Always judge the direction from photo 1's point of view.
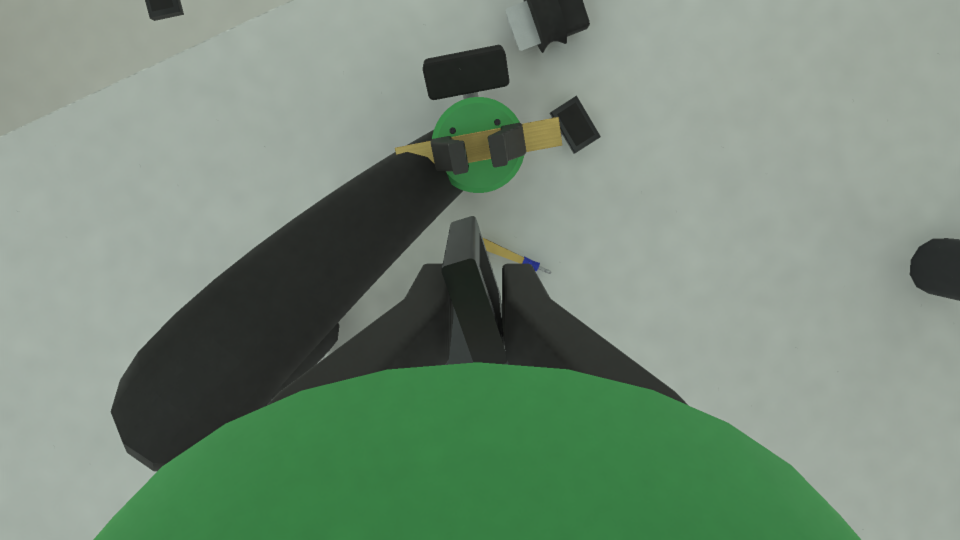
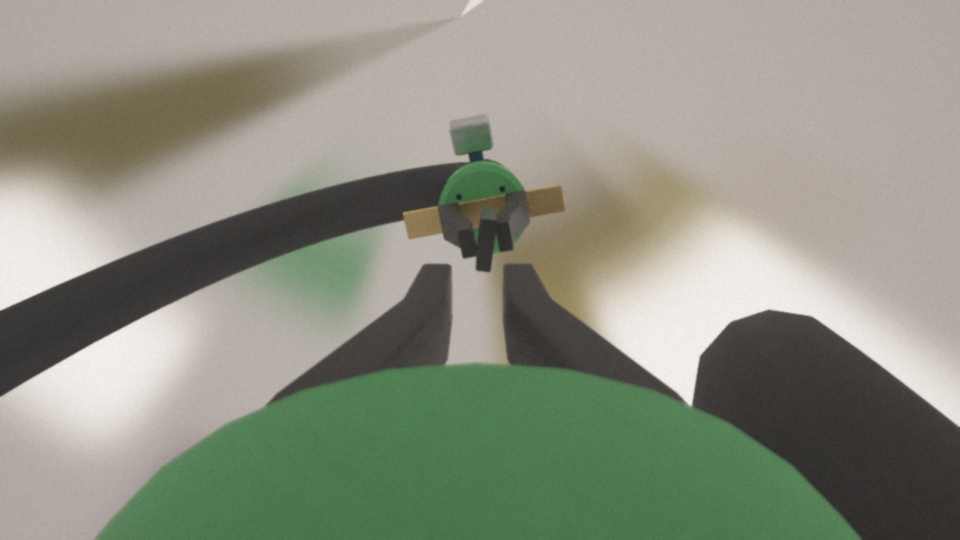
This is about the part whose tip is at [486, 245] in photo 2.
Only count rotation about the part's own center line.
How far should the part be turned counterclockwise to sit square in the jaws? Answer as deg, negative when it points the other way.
-17.4
